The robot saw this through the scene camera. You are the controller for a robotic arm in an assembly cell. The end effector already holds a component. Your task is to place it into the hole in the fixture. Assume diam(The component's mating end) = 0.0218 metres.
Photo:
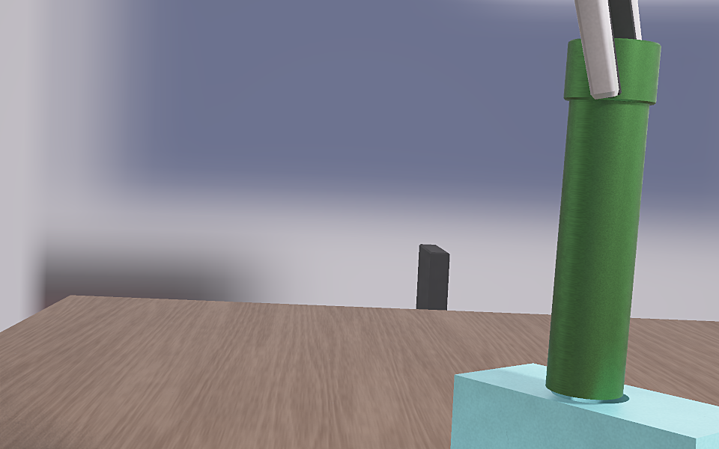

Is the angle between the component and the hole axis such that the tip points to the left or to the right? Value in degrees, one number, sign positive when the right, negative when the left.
-1

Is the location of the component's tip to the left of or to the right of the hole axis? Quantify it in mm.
1.8 mm left

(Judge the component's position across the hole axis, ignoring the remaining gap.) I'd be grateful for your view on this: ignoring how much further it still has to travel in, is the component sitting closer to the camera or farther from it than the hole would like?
closer

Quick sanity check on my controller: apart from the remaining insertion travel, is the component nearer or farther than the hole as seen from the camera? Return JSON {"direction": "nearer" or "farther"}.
{"direction": "nearer"}

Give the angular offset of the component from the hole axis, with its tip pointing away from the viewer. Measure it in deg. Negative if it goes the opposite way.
+1

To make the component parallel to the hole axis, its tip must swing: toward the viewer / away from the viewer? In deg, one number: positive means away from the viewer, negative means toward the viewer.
-1
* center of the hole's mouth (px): (590, 394)
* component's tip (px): (583, 389)
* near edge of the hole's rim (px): (589, 402)
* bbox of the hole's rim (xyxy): [551, 386, 629, 403]
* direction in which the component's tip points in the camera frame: [-0.06, 0.99, 0.09]
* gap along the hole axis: 2.4 mm
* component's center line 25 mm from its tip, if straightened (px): (589, 302)
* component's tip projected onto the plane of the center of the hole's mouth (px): (583, 397)
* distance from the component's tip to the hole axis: 5.7 mm
